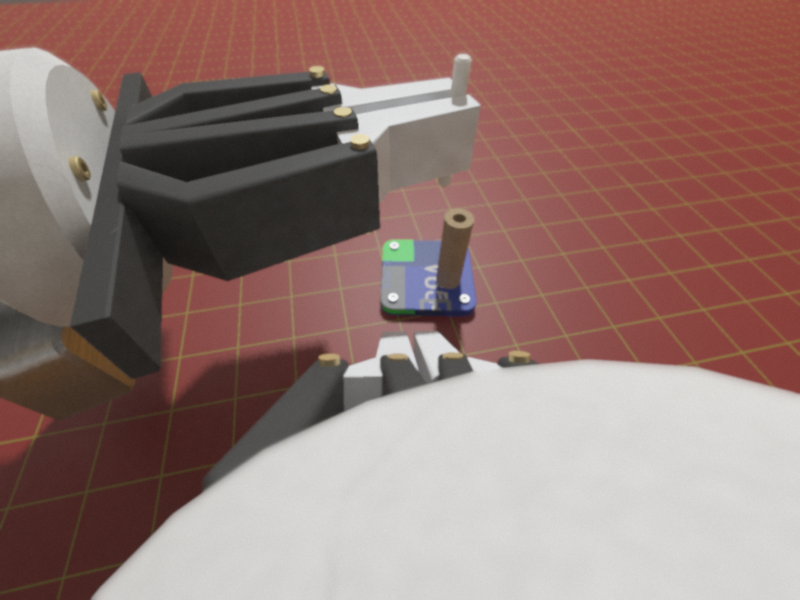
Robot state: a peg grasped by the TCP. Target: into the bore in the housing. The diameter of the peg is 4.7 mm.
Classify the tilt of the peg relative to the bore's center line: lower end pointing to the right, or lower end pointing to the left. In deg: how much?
Left, 1°
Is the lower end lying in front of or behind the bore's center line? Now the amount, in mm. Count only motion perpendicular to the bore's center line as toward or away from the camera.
Behind, 5 mm
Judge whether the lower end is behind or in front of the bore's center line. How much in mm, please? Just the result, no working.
Behind, 5 mm
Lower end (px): (443, 184)
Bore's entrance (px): (459, 218)
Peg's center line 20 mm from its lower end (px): (451, 133)
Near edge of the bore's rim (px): (458, 222)
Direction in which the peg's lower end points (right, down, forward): [-0.03, 0.61, 0.79]
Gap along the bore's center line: 11 mm
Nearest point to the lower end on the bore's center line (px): (463, 194)
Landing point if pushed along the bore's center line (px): (440, 208)
